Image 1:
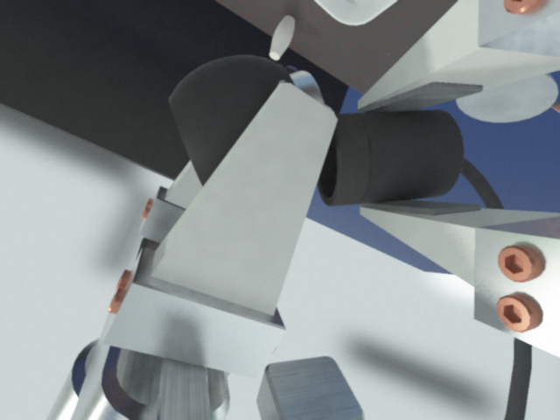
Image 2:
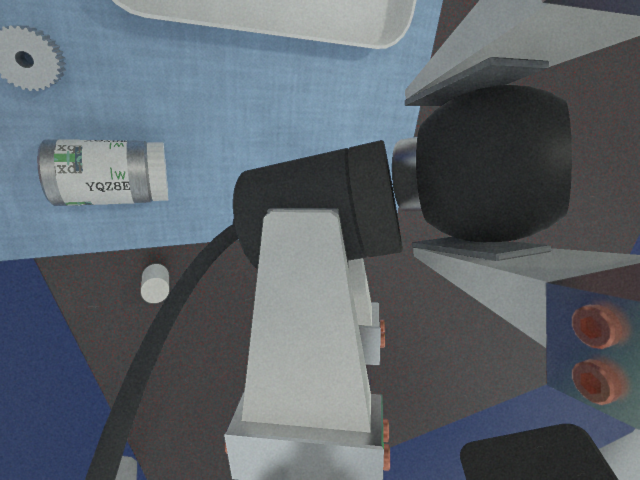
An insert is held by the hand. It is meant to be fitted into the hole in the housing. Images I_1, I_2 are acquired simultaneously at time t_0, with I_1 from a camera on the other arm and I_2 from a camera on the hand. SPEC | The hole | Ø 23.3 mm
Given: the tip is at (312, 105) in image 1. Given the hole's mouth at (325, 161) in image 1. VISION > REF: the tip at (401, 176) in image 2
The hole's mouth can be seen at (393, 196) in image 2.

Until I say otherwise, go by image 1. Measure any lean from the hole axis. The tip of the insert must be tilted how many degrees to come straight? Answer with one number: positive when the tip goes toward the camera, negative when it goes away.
+4°
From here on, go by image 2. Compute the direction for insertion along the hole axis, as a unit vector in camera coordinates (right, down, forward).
[-0.96, 0.16, 0.23]
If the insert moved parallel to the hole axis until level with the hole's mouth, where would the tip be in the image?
(391, 178)
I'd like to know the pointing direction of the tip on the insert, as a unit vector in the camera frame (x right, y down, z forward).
[-0.89, 0.02, 0.46]
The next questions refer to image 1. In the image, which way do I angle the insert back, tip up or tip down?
Tip down
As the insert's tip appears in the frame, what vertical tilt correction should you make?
Tip tilted down
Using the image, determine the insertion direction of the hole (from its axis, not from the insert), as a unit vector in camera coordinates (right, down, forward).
[0.99, -0.08, 0.14]
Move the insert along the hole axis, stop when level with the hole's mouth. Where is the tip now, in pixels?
(321, 104)
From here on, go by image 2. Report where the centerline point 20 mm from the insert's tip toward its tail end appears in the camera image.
(472, 169)
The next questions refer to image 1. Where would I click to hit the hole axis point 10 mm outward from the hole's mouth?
(294, 163)
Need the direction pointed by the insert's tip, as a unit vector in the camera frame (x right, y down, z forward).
[0.92, -0.35, 0.14]
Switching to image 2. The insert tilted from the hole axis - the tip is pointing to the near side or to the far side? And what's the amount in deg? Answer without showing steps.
15° to the far side
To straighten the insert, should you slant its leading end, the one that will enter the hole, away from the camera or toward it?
toward
